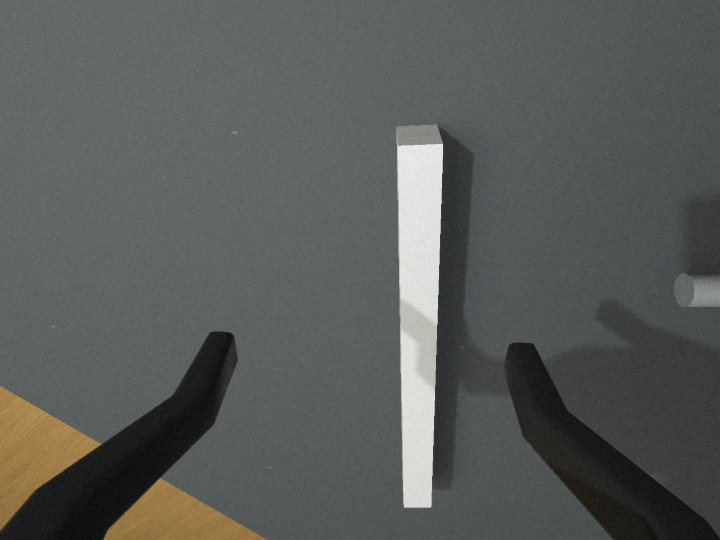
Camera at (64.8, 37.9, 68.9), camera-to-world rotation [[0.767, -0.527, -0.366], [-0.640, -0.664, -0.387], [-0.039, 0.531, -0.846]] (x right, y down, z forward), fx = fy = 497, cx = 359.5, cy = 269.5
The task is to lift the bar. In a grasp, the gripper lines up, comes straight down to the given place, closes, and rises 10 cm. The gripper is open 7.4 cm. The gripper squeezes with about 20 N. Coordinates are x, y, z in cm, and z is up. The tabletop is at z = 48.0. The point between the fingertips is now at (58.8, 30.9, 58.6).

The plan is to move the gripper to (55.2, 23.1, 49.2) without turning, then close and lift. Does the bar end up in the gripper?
Yes
